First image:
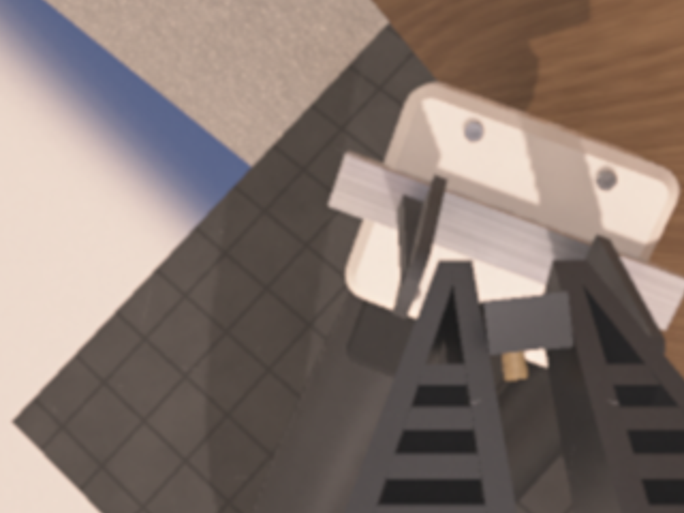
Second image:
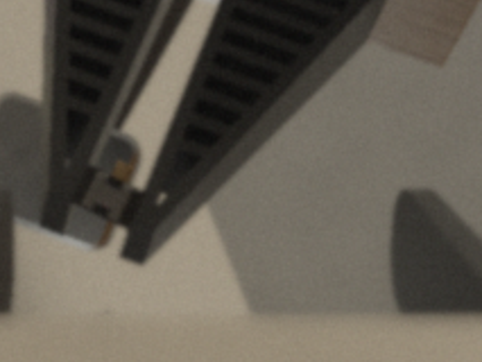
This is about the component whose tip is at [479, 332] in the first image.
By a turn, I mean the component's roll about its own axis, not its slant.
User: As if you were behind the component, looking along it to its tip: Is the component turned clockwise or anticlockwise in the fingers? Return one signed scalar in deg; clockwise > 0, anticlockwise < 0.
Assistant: -5.9
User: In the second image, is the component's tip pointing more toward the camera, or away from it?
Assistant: toward
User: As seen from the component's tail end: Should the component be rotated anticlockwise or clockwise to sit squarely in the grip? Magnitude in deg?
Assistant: 5.9° clockwise
